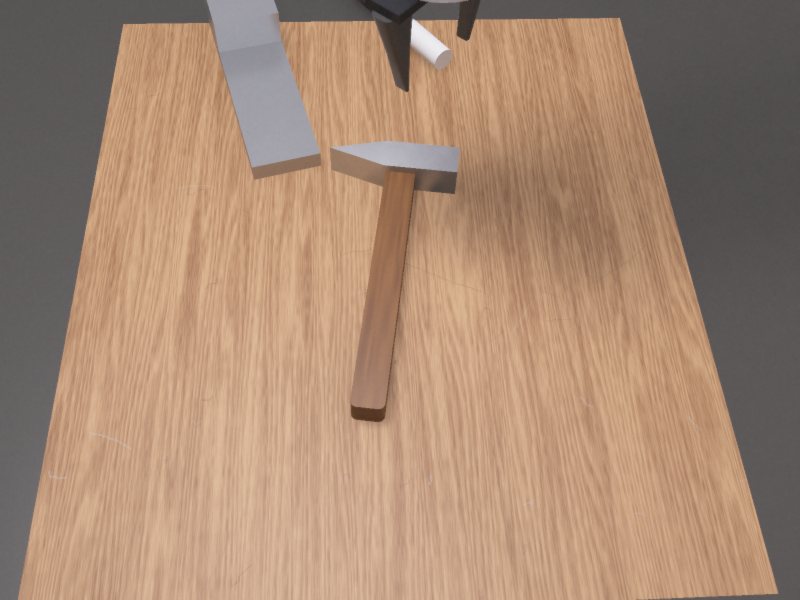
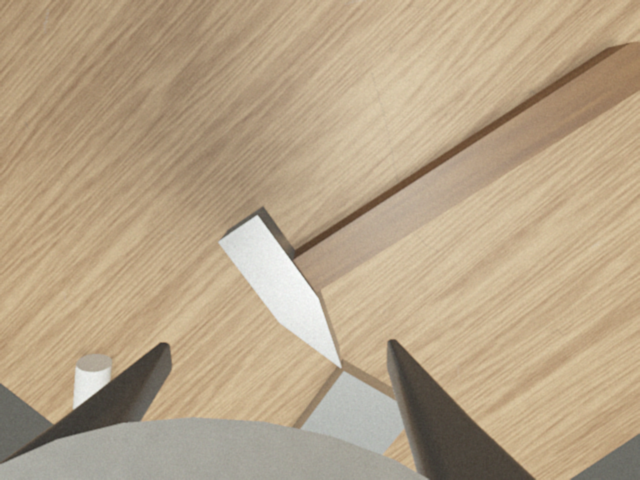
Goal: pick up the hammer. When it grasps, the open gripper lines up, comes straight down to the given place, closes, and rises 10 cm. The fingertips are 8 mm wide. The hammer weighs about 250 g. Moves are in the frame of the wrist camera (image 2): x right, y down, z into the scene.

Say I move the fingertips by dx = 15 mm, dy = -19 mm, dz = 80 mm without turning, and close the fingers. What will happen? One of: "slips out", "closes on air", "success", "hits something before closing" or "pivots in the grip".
closes on air
